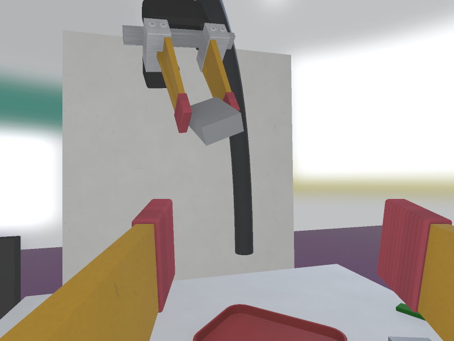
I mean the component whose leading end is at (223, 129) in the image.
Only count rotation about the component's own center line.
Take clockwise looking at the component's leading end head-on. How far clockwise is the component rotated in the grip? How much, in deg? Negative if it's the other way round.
-16

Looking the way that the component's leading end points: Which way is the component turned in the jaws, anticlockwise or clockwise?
clockwise
